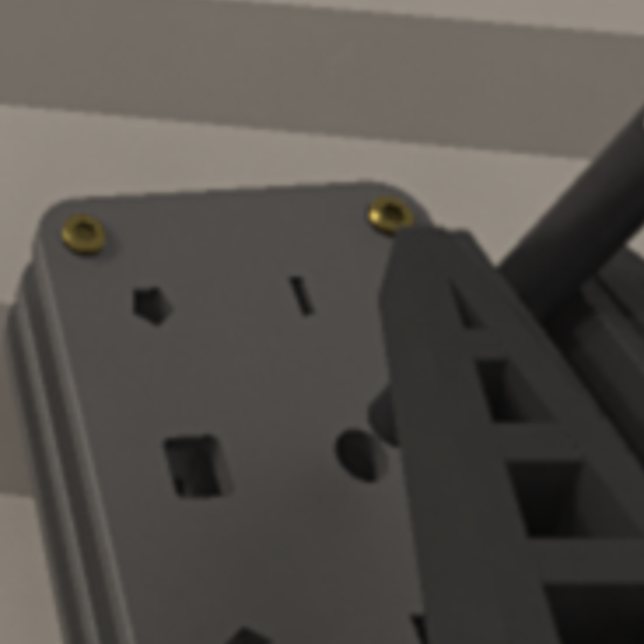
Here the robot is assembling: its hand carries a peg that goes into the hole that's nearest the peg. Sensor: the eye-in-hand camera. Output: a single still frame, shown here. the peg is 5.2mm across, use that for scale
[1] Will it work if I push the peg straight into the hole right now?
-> Yes. It's lined up and straight, so guide it straight in.
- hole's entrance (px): (361, 455)
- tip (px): (393, 423)
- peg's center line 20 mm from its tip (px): (474, 340)
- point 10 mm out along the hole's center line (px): (396, 420)
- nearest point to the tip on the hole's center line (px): (393, 423)
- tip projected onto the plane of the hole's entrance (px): (361, 455)
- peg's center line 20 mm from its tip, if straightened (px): (474, 340)
